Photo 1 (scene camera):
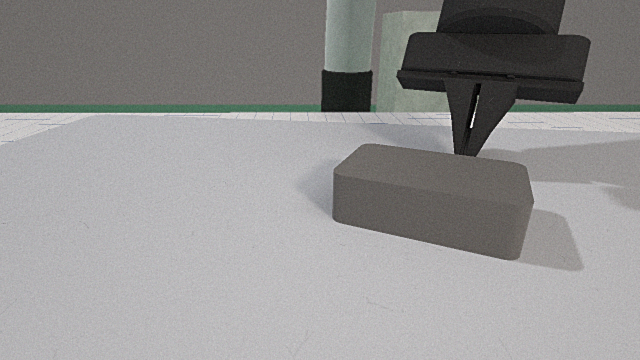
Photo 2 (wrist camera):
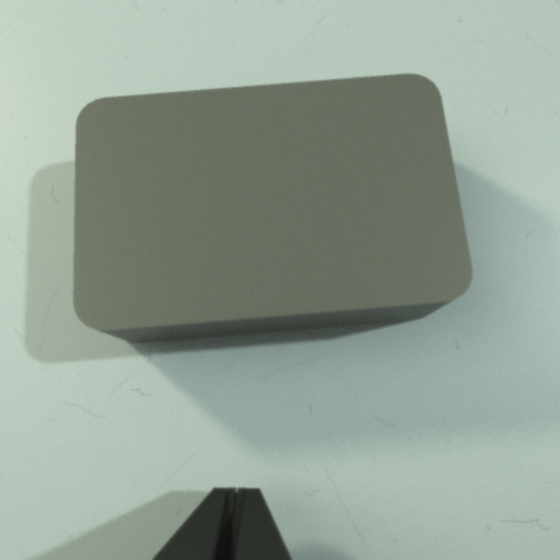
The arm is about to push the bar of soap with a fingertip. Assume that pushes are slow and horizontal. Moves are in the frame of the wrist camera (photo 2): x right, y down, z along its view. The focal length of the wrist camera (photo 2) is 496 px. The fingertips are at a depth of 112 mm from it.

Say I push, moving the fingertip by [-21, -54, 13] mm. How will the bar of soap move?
It slides, and turns clockwise by about 20° (seen from above).
